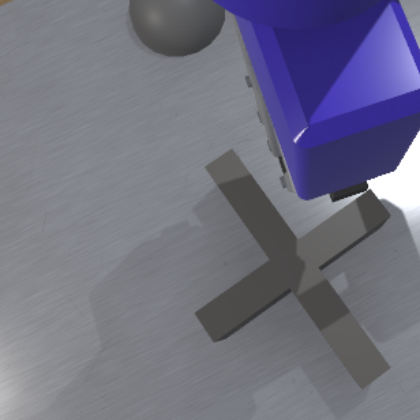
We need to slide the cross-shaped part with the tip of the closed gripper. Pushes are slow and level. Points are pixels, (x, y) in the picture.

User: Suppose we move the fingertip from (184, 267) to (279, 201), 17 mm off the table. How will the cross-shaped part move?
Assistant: It slides, and turns clockwise by about 30° (seen from above).

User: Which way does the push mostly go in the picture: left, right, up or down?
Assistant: right
